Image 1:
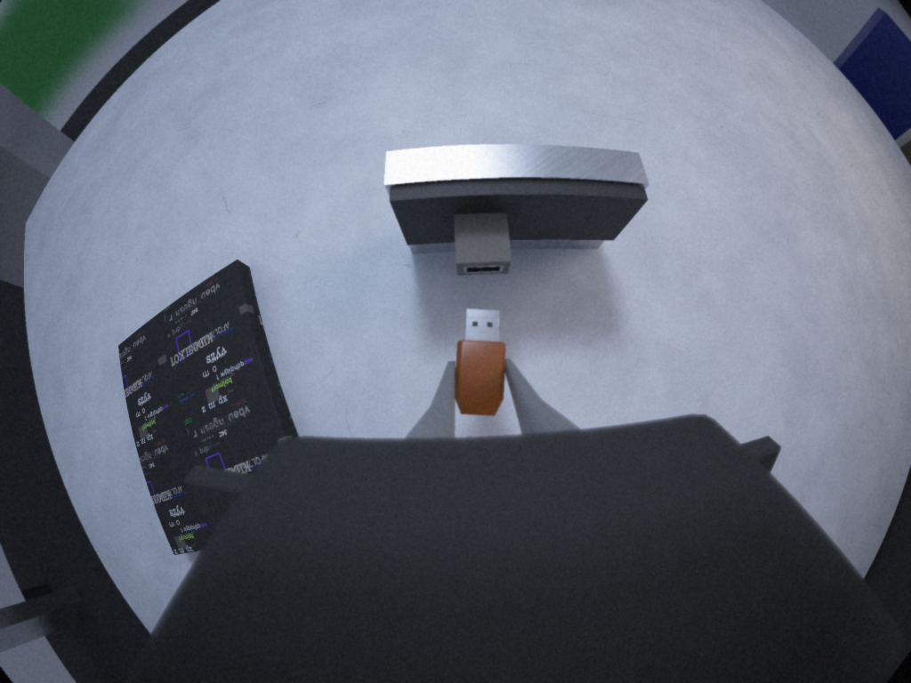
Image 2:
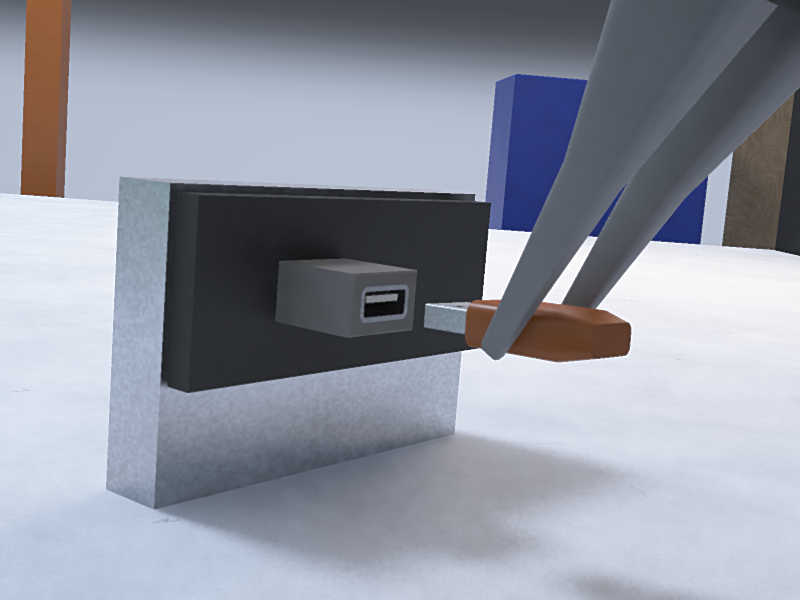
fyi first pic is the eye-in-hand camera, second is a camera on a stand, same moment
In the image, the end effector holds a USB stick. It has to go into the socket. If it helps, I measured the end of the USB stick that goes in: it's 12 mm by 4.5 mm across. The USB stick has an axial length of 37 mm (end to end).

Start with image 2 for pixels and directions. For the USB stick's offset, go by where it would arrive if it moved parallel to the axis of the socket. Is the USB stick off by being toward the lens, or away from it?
Toward the lens, 1.2 mm.
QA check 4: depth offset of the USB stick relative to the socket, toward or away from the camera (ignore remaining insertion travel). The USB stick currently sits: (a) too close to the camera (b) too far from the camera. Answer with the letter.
a
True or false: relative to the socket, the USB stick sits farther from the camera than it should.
False
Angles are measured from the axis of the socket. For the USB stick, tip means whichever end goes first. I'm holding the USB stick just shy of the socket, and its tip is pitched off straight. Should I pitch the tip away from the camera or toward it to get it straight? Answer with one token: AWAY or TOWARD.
TOWARD
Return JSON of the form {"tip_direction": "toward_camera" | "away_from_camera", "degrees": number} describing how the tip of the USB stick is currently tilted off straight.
{"tip_direction": "away_from_camera", "degrees": 6}
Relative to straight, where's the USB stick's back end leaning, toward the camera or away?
It's leaning toward the camera.
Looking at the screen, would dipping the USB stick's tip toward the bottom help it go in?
No
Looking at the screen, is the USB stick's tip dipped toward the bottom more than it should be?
Yes
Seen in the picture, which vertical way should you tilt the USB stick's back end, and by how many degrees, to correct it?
Down, 2°
